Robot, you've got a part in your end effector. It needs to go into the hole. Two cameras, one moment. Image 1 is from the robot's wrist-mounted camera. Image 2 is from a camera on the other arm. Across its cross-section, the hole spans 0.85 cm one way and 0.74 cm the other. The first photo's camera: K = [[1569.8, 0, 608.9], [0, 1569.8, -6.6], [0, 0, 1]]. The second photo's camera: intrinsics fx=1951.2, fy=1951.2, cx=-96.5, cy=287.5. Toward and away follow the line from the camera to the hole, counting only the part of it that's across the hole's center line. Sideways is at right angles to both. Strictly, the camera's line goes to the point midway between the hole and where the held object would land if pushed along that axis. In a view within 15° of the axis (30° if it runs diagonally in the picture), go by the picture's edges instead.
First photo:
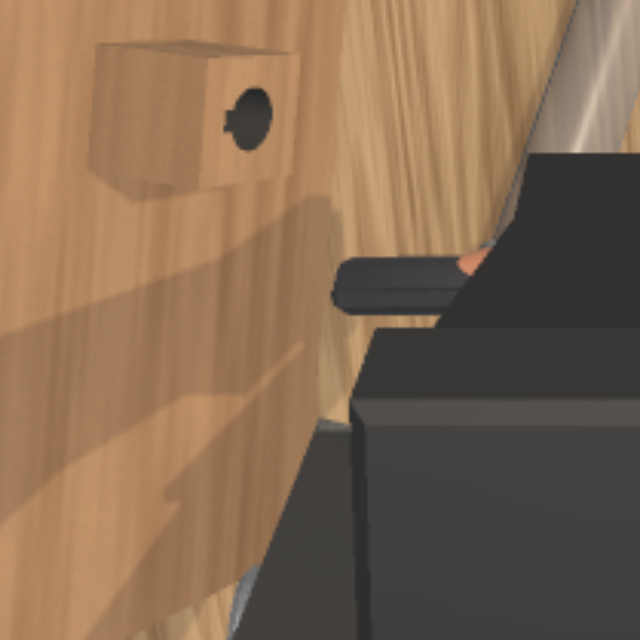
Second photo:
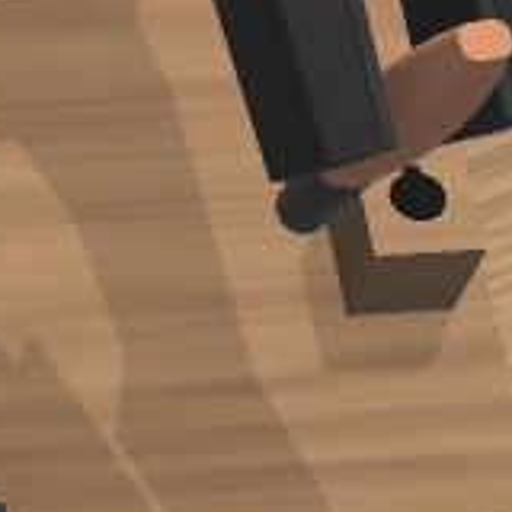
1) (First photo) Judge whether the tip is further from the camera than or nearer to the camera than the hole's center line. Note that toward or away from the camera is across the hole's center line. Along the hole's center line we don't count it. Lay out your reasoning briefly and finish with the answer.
The first photo: tip at (344, 286), hole at (251, 118)
The second photo: tip at (298, 211), hole at (417, 196)
Let g be the gap along the axis, d the offset away from the first photo's camera, and s the offset downward in the first photo
s ≈ 16.9 mm
In the first photo it looks 13.6 mm out along the axis: 0.79 g + 0.61 d - 0.04 s = 13.6
In the second photo it looks -7.5 mm out along the axis: 0.58 g - 0.76 d - 0.29 s = -7.5
Solving: g = 9.7 mm, d = 10.8 mm
Answer: further

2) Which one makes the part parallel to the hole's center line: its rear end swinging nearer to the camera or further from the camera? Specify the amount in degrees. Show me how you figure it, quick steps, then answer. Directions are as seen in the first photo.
If it were straight, the part would be seen about 57° from end-on
It's seen about 66° from end-on
Its rear end leans 66 - 57 = 9° further from the camera, so its tip points nearer to the camera
Answer: 9° nearer

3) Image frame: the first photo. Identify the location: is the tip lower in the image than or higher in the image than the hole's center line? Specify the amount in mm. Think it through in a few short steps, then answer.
Tip at (344, 286), hole at (251, 118)
Gap along the axis ≈ 9.7 mm
Pushed straight in, it lands at (276, 272)
Its miss has a component of 147.3 px toward the bottom of the picture
Scale that way ≈ 8.74 px/mm
Offset = 147.3 / 8.74 = 16.9 mm
Answer: 16.9 mm lower
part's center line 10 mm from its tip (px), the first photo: (425, 285)
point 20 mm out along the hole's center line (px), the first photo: (399, 141)
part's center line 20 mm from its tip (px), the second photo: (365, 150)
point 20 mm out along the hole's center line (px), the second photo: (460, 108)
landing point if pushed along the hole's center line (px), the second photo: (283, 251)

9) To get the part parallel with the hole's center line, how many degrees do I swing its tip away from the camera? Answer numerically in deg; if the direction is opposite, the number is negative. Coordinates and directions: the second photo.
-6

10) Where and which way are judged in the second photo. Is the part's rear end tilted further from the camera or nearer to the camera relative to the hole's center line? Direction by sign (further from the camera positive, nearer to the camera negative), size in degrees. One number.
-6
